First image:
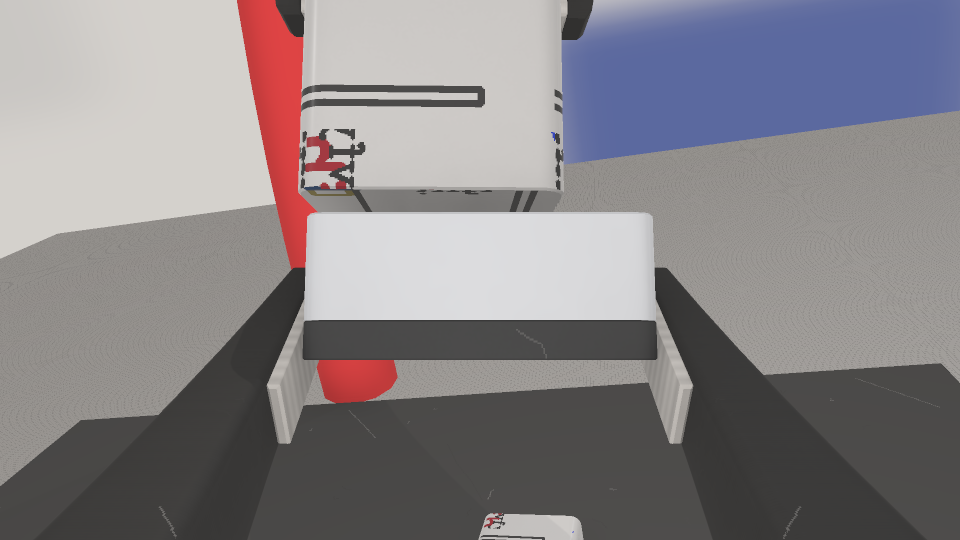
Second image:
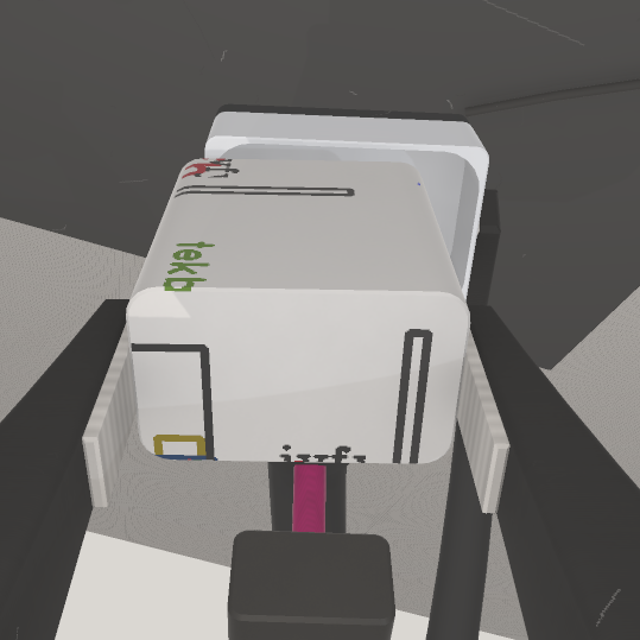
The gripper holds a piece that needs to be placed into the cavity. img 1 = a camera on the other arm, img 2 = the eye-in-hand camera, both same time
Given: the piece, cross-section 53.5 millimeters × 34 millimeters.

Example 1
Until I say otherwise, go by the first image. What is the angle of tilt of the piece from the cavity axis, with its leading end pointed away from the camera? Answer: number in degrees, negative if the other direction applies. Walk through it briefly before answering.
Leading end at (434, 208)
30 mm back along its center line: (435, 78)
If it were straight, that would be at (435, 78)
The difference has a component of 0.0 px away from the camera
At about 1.85 px/mm, that's 0.0 / 1.85 = 0.0 mm
Its tail end leans asin(0.0 / 30) = 0° that way
=> 0
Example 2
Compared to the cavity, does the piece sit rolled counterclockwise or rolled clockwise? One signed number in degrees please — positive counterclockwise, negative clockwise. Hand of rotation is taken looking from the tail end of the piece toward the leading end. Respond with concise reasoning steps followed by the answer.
Across its leading end, its midline runs from (313, 207) to (554, 209)
Matched to the cavity, that would run from (314, 208) to (554, 208)
So it's rolled about 1° counterclockwise
=> 1
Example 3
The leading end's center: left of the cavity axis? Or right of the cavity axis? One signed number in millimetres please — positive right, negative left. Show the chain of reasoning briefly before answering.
Leading end at (434, 208), cavity at (479, 234)
Gap along the axis ≈ 6.3 mm
Pushed straight in, it lands at (434, 236)
Its miss has a component of 45.8 px left
Scale that way ≈ 4.64 px/mm
Offset = 45.8 / 4.64 = 9.9 mm
=> -9.9
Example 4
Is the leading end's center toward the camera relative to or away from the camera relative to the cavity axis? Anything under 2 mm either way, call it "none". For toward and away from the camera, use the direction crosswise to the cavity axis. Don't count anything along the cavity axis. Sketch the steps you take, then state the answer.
The first image: leading end at (434, 208), cavity at (479, 234)
The second image: leading end at (299, 231), cavity at (341, 233)
Let g be the gap along the axis, d the offset away from the first image's camera, and s the offset to the right in the first image
s ≈ -9.9 mm
In the first image it looks 5.6 mm out along the axis: 0.98 g - 0.18 d - 0.01 s = 5.6
In the second image it looks -1.4 mm out along the axis: 0.41 g - 0.91 d + 0.11 s = -1.4
Solving: g = 6.2 mm, d = 3.1 mm
=> Away
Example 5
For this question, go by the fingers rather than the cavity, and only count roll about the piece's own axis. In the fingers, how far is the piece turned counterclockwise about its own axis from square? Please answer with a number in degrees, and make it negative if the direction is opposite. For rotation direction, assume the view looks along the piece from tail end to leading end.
0
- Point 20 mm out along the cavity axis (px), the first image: (479, 143)
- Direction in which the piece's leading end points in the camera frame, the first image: [0.00, 0.99, -0.13]
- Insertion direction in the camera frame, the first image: [0.00, 0.99, -0.13]
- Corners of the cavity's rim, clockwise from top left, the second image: (210, 141), (485, 153), (458, 315), (213, 305)
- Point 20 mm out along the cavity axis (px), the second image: (345, 272)
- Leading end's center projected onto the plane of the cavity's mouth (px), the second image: (300, 220)
